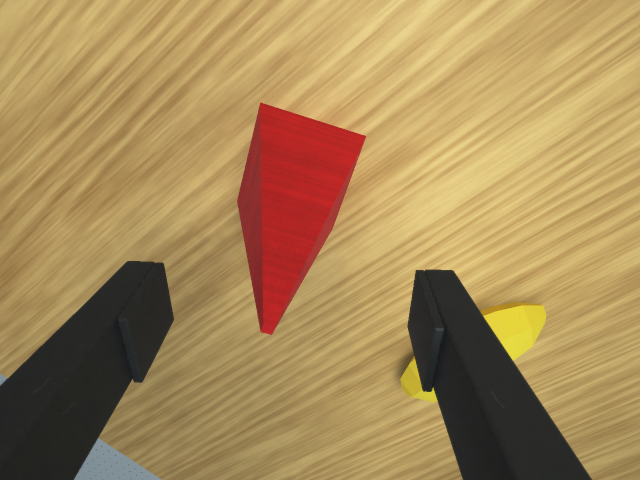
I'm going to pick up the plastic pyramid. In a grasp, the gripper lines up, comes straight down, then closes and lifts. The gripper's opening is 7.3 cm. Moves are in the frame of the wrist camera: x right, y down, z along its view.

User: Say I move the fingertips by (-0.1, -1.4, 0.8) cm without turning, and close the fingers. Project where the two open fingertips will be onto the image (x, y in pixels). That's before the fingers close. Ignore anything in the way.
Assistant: (176, 244) and (404, 250)

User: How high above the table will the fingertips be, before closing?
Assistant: 9.7 cm

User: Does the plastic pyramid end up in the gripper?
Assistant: Yes.

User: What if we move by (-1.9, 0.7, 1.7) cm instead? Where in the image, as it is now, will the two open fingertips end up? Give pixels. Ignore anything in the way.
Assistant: (132, 306) and (344, 313)

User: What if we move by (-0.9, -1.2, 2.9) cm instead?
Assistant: (173, 249) and (370, 255)
